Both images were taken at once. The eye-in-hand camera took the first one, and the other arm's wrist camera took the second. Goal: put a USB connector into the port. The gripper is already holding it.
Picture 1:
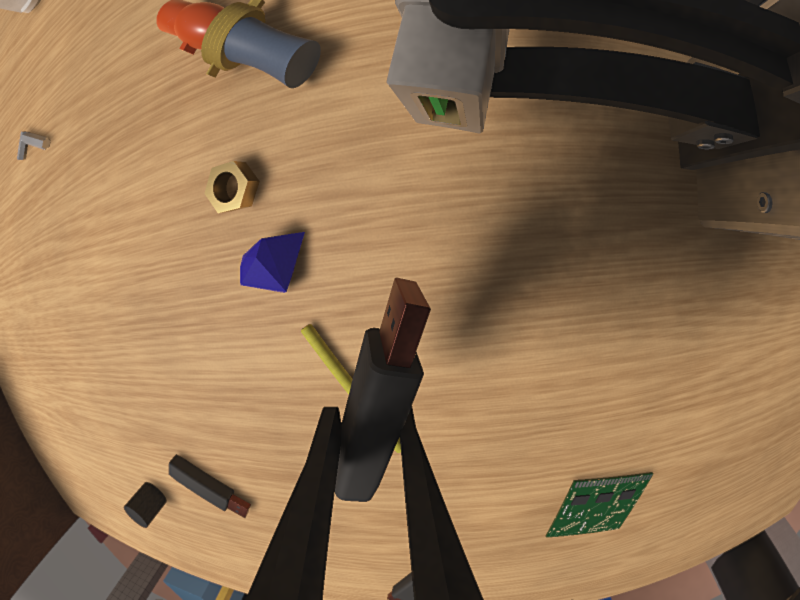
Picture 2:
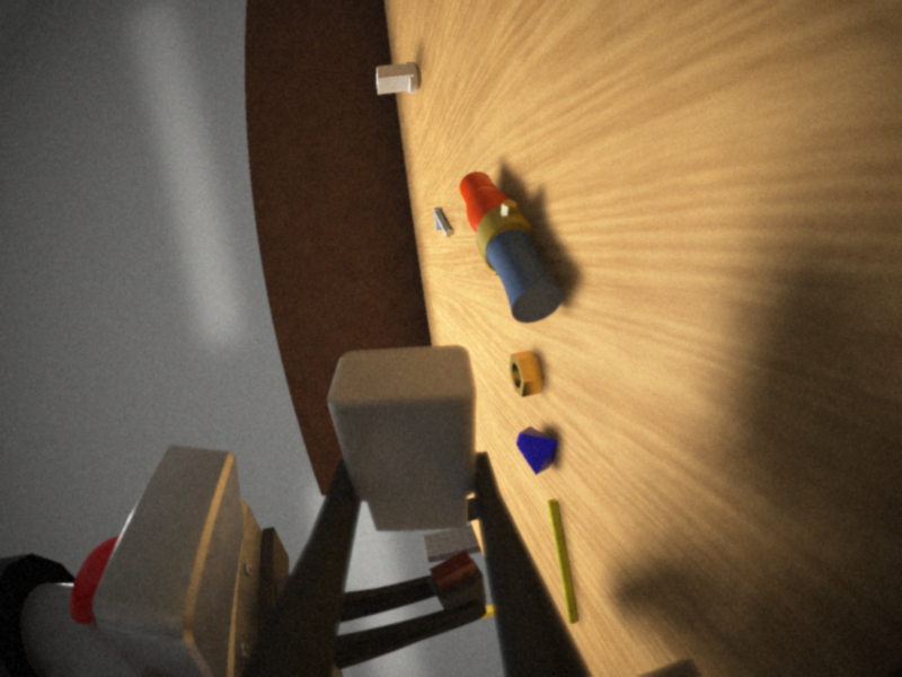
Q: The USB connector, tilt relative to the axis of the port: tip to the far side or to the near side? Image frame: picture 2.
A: near side
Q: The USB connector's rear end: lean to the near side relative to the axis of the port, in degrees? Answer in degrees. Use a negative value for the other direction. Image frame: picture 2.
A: -6
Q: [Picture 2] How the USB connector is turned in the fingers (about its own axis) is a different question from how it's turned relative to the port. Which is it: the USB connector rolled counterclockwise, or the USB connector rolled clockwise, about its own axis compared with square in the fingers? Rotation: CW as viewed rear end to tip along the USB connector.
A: clockwise
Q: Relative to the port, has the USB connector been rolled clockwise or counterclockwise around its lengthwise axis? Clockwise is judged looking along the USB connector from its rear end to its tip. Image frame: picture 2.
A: clockwise
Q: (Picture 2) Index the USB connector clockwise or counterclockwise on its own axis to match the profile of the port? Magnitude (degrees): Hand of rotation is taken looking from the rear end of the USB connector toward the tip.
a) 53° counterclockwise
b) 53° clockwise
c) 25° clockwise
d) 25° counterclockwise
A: d
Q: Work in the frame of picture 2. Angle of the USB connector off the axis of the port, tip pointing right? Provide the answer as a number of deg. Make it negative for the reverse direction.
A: -5
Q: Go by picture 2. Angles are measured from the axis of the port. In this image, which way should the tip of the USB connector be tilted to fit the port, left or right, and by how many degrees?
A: Right, 5 degrees
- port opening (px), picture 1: (441, 111)
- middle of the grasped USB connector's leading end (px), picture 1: (411, 291)
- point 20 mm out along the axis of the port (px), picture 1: (415, 236)
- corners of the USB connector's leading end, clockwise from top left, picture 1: (394, 276), (417, 281), (432, 308), (405, 303)
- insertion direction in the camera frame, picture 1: [0.19, -0.94, -0.27]
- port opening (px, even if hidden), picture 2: (420, 508)
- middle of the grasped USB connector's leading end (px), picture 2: (451, 565)
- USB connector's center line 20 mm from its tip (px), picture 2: (457, 584)
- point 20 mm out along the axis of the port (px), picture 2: (427, 550)
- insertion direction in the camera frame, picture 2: [-0.03, -0.86, -0.51]
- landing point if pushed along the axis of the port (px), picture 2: (446, 507)
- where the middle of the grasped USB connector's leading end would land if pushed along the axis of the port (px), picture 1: (446, 122)
